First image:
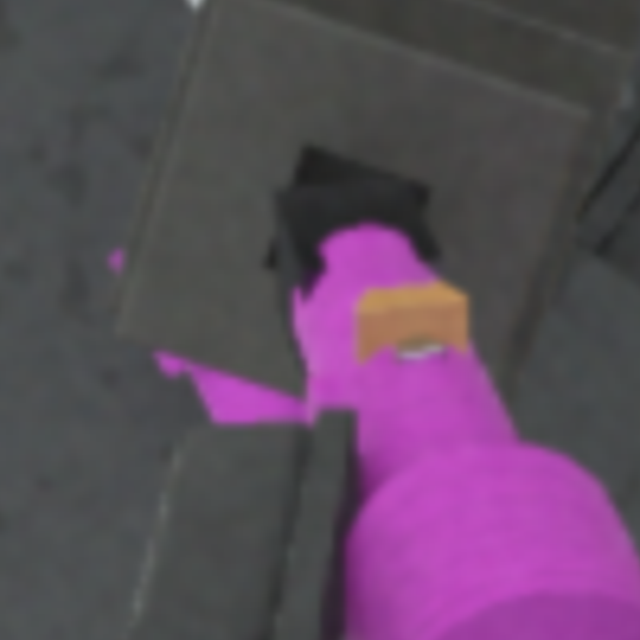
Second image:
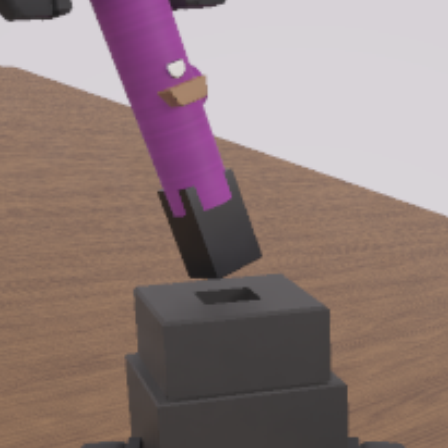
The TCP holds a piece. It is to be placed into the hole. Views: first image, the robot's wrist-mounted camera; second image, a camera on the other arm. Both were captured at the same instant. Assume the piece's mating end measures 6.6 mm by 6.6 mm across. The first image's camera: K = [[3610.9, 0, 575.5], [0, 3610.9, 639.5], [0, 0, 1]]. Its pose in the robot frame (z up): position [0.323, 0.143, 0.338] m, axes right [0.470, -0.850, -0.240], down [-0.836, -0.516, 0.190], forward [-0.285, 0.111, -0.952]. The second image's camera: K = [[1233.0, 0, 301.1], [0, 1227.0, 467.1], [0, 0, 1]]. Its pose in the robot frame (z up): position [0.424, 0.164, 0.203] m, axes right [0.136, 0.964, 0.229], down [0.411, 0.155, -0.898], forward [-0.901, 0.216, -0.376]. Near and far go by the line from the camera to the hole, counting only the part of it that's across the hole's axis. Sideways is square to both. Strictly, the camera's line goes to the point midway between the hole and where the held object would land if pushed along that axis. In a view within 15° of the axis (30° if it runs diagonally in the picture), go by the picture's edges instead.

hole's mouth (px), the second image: (227, 295)
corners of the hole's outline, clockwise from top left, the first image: (303, 142), (433, 187), (391, 310), (263, 267)
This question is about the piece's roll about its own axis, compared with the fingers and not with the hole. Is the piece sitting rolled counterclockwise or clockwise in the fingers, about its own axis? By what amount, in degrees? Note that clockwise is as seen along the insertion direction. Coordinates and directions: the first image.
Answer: clockwise, 0.9 degrees
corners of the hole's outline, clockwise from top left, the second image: (193, 292), (247, 287), (262, 299), (205, 304)
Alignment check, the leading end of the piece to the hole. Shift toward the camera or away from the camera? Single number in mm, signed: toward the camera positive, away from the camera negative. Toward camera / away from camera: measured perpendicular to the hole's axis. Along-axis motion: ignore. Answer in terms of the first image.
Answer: -0.1
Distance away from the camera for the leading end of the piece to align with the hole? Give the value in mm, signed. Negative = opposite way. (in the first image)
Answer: 0.1
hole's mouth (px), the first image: (347, 227)
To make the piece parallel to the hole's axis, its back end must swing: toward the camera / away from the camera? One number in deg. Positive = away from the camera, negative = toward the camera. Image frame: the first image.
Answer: -1.3
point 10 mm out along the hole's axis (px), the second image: (223, 210)
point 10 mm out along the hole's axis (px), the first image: (325, 280)
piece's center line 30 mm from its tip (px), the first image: (451, 514)
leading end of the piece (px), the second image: (226, 268)
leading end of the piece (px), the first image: (341, 243)
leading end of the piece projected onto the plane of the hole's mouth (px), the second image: (227, 295)
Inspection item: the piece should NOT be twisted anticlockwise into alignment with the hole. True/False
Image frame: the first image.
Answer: True
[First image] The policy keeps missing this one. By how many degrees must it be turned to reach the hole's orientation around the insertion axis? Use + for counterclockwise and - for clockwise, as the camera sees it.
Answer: -20.3°
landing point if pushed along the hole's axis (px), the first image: (348, 226)
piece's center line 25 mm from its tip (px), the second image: (149, 55)
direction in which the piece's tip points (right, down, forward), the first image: [-0.21, -0.47, 0.86]
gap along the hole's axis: 3.3 mm
